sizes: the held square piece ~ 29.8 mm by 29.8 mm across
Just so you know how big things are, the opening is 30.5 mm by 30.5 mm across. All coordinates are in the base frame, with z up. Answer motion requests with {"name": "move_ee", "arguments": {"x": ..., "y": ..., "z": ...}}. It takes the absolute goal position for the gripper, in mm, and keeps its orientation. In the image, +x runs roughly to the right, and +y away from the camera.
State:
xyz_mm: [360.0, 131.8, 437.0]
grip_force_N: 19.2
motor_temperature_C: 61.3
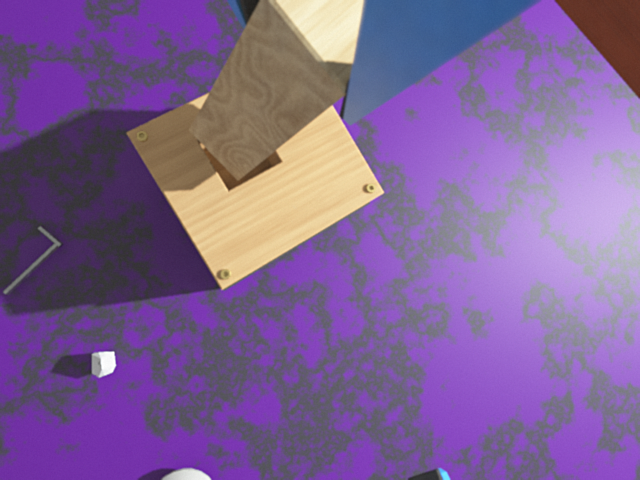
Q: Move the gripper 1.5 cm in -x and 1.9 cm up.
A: {"name": "move_ee", "arguments": {"x": 345.0, "y": 131.8, "z": 456.0}}
